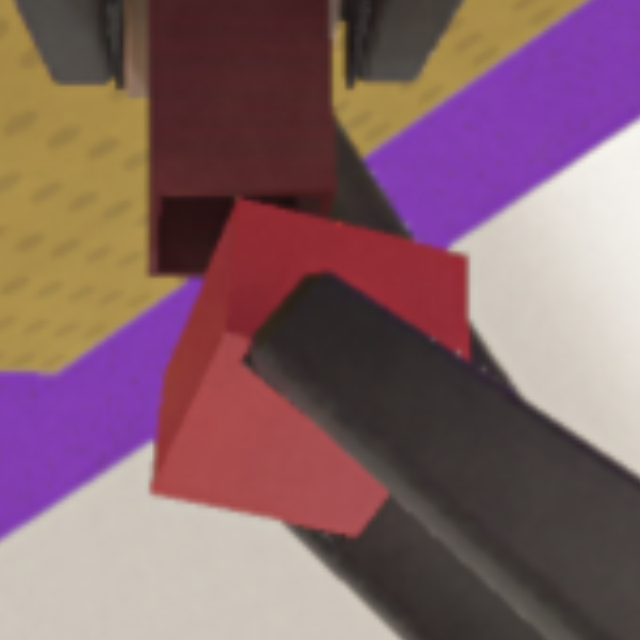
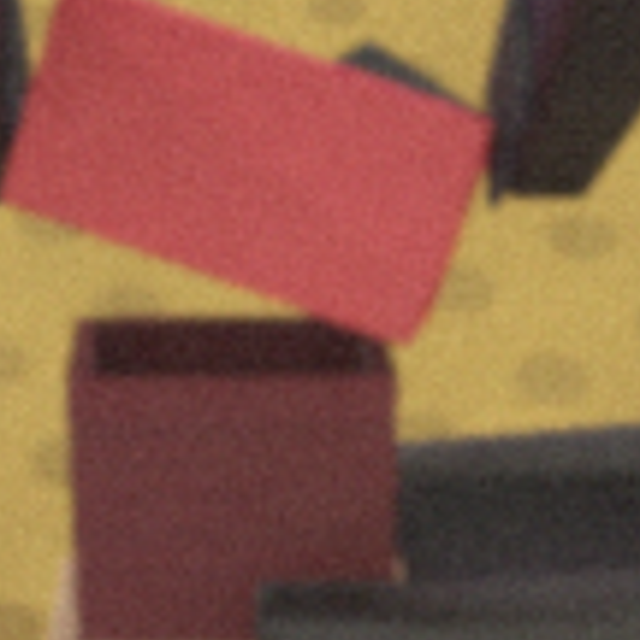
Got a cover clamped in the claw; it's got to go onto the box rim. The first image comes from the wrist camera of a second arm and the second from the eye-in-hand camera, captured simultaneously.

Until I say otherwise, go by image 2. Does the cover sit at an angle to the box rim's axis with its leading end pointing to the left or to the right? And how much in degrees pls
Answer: 18° left

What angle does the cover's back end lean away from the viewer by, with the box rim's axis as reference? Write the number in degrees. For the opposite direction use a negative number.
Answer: 7

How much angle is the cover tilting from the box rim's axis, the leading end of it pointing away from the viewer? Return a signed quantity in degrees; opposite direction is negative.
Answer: -7

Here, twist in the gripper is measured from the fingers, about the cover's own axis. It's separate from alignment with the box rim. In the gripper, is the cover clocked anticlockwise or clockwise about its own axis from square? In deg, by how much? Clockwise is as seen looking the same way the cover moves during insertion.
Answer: 10° clockwise

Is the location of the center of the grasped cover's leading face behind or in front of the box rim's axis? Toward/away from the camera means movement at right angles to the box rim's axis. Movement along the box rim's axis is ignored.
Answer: in front

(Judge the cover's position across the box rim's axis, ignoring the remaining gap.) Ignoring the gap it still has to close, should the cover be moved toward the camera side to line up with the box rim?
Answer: No

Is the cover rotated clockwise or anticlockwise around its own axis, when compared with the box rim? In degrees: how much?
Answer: 12° clockwise
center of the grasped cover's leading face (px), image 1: (305, 316)
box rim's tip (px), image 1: (234, 237)
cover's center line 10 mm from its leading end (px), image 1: (301, 390)
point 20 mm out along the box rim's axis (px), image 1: (237, 410)
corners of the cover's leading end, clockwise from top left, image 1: (238, 196), (469, 252), (360, 415), (162, 372)
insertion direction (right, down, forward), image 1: [-0.01, -0.98, 0.19]
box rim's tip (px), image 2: (230, 345)
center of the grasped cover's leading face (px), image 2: (229, 262)
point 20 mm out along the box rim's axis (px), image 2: (228, 107)
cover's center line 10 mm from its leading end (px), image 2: (268, 141)
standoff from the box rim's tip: 9 mm
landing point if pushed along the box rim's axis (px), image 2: (230, 371)
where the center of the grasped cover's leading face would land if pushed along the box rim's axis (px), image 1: (303, 238)

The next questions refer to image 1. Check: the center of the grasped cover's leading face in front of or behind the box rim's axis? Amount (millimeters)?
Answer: 1 mm behind

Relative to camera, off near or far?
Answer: Far

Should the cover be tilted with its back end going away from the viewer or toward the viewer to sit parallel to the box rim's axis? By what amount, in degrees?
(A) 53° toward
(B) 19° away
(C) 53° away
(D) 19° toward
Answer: B

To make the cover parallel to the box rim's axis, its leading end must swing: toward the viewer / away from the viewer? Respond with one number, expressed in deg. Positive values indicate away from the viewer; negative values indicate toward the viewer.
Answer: -19
